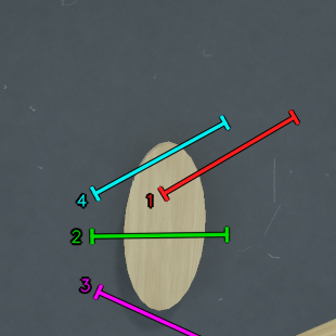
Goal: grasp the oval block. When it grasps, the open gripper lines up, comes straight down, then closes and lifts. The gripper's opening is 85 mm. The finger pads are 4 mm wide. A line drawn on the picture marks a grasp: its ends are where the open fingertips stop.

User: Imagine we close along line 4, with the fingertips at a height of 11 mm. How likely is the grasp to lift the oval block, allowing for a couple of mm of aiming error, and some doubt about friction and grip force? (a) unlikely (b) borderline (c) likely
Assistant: a
